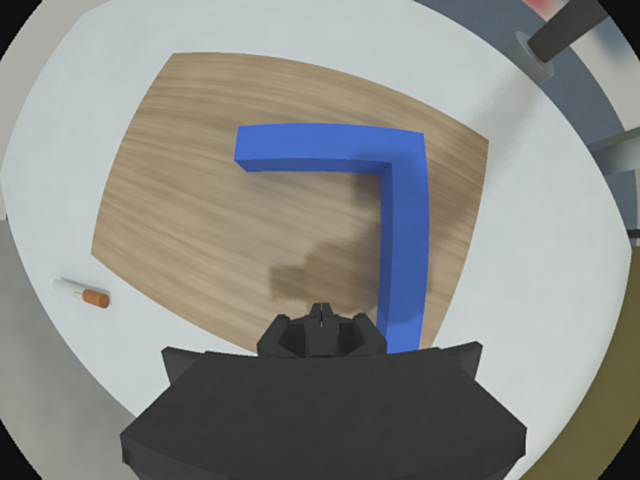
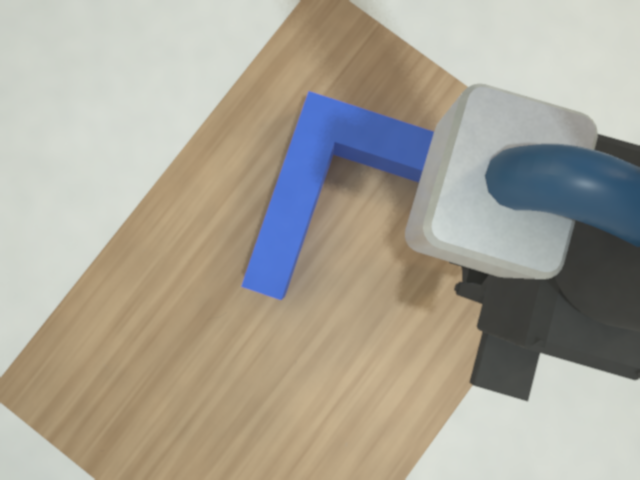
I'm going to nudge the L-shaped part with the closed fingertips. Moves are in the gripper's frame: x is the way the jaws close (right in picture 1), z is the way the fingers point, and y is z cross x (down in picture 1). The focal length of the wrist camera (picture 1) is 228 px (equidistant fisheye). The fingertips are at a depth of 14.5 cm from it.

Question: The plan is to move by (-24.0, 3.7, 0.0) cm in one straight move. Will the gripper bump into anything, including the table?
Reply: No

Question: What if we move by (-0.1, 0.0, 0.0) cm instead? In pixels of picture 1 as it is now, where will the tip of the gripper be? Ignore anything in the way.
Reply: (319, 318)

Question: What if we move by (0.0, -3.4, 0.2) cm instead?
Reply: (320, 268)

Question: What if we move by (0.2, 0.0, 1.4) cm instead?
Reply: (324, 312)

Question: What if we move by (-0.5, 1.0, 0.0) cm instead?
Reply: (314, 332)
